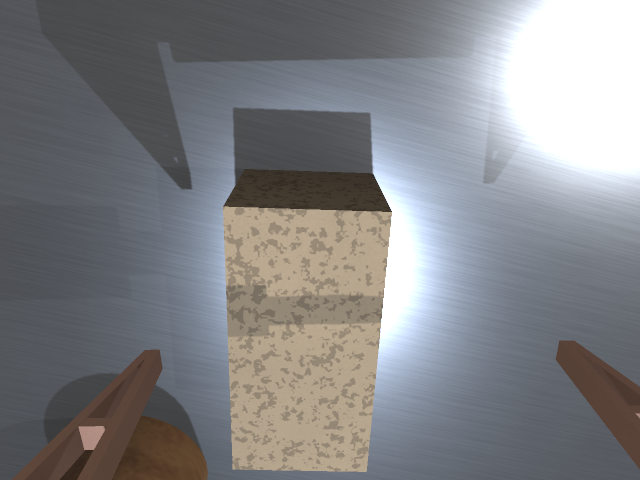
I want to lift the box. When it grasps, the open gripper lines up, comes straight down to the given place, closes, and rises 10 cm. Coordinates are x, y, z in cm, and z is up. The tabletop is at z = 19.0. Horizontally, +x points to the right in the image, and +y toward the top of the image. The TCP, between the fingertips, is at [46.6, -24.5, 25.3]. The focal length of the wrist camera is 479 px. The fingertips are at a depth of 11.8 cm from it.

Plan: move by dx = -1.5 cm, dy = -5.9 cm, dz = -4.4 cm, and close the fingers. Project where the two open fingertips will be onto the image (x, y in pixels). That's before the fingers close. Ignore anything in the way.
[175, 422] and [435, 416]

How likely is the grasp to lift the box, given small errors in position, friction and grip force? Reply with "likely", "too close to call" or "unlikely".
too close to call
